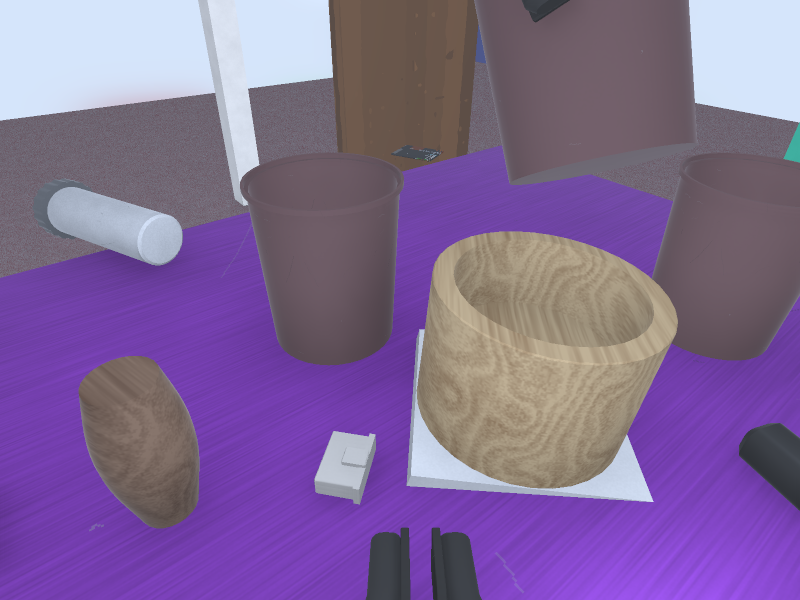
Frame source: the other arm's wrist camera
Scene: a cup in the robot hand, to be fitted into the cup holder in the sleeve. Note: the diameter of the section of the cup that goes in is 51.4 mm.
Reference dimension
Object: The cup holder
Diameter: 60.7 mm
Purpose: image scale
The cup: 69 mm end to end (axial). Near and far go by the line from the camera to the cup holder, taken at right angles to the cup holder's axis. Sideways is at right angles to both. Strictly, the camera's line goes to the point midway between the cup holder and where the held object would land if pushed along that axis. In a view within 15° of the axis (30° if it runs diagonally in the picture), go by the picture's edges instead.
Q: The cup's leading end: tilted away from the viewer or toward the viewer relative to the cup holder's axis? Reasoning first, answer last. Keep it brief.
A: If it were straight, the cup would be seen about 74° from end-on
It's seen about 95° from end-on
Its tail end leans 95 - 74 = 21° away from the viewer, so its leading end points toward the viewer
=> Toward
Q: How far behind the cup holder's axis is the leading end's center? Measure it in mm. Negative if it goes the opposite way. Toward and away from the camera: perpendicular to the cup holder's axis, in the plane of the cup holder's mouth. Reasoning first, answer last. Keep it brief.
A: Leading end at (597, 166), cup holder at (550, 284)
Gap along the axis ≈ 33.9 mm
Pushed straight in, it lands at (567, 265)
Its miss has a component of 22.9 px away from the viewer
Scale that way ≈ 1.47 px/mm
Offset = 22.9 / 1.47 = 15.6 mm
=> 15.6
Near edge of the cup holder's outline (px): (533, 338)
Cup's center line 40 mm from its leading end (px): (579, 26)
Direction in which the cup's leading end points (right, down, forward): [0.17, 0.98, 0.10]
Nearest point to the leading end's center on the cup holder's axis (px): (581, 180)
